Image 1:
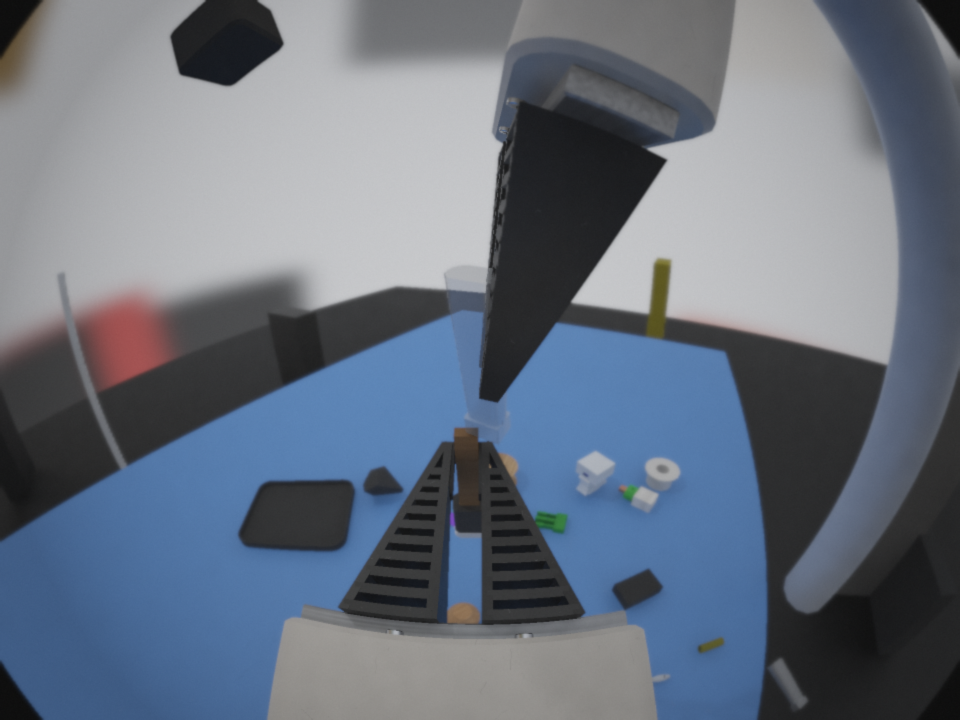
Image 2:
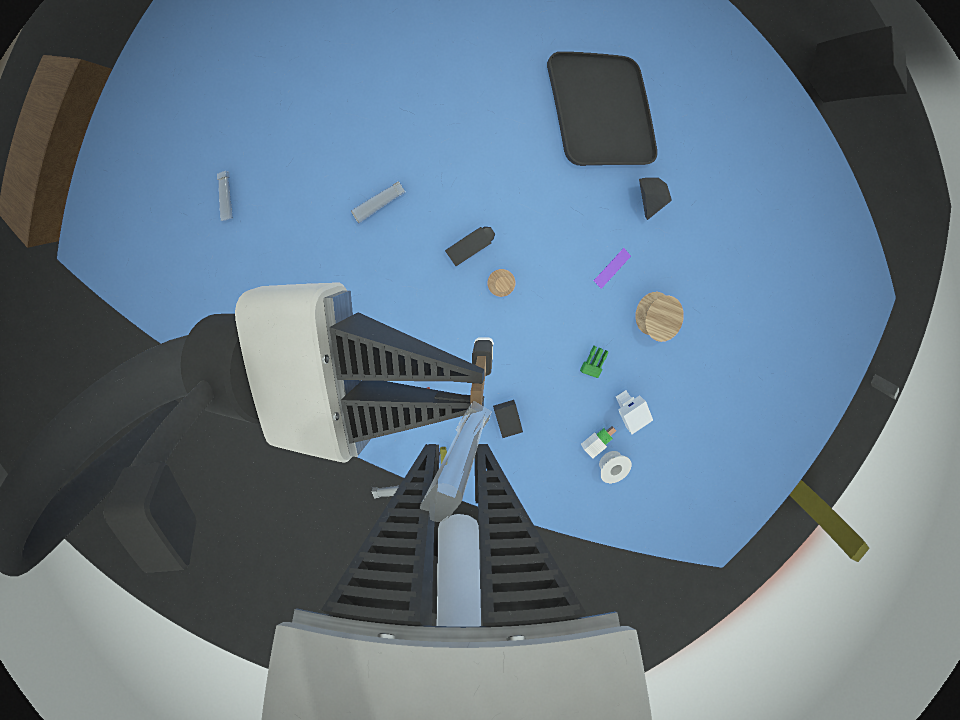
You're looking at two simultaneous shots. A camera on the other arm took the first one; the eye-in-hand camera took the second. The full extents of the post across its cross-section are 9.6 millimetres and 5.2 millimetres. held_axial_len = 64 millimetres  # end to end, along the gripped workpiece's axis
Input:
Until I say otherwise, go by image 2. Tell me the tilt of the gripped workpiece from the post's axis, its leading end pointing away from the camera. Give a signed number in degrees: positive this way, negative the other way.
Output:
3
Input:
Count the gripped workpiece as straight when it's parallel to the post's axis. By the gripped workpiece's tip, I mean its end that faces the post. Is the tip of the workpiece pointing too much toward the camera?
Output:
No
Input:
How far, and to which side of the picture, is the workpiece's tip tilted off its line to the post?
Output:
6° to the right
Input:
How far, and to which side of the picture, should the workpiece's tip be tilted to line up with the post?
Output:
6° to the left
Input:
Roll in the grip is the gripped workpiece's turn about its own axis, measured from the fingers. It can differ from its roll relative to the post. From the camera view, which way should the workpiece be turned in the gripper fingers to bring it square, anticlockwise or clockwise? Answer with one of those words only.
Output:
anticlockwise
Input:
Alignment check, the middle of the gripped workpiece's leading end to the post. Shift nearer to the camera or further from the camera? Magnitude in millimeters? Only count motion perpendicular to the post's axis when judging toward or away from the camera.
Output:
nearer, 8.6 mm
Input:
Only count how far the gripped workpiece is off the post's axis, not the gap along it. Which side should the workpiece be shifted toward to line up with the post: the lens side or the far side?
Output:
the lens side
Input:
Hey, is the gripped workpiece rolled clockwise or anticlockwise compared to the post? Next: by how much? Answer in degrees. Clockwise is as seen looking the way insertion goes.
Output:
clockwise, 30 degrees
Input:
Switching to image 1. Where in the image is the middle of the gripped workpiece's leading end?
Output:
(488, 429)
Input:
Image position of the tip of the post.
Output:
(466, 431)
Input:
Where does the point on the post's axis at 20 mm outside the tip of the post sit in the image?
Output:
(464, 390)
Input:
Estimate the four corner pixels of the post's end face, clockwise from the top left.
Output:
(454, 427), (478, 427), (478, 436), (453, 436)
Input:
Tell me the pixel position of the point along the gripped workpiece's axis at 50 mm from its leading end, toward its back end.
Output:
(478, 317)
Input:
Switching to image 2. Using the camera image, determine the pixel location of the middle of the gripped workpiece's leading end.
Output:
(475, 416)
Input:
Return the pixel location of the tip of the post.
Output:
(476, 399)
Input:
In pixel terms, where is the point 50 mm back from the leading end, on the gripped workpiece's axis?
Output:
(450, 478)
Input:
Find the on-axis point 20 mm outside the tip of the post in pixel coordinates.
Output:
(472, 421)
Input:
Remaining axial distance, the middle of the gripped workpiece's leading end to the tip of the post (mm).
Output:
1.3 mm
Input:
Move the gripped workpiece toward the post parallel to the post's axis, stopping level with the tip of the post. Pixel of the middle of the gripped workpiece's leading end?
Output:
(475, 415)
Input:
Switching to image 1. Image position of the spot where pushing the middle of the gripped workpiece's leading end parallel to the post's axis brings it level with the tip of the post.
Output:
(488, 432)
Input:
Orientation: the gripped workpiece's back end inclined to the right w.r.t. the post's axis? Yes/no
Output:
no
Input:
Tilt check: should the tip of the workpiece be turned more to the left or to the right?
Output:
left
